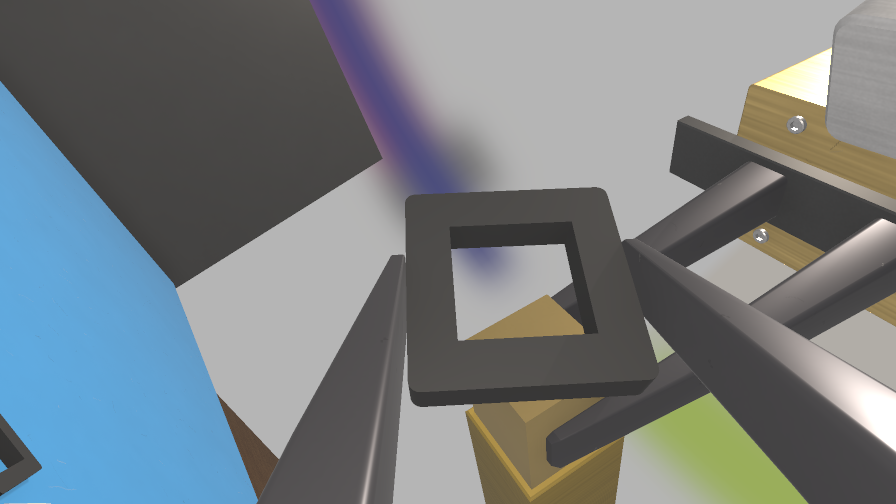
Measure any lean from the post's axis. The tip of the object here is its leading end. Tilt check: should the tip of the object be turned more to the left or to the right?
right
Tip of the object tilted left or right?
Left
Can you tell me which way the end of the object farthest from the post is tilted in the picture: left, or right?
Right
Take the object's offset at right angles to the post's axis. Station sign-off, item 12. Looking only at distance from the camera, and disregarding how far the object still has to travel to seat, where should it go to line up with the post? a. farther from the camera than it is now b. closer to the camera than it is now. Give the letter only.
b
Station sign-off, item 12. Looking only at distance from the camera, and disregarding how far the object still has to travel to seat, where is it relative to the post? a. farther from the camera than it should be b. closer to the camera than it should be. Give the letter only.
a
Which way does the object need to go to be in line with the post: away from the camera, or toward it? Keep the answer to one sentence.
It needs to go toward the camera.
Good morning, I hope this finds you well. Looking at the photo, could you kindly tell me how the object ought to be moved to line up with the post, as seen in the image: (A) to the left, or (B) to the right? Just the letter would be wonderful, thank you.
B
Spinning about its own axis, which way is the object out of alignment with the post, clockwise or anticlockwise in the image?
It's out clockwise.
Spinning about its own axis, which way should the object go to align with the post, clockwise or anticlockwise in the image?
It should go anticlockwise.
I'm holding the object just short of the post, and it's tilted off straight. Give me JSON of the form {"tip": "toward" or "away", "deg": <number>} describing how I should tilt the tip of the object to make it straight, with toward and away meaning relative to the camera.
{"tip": "toward", "deg": 14}
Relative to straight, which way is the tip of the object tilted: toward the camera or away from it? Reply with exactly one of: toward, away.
away
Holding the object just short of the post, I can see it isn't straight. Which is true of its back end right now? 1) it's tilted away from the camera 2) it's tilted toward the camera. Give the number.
2
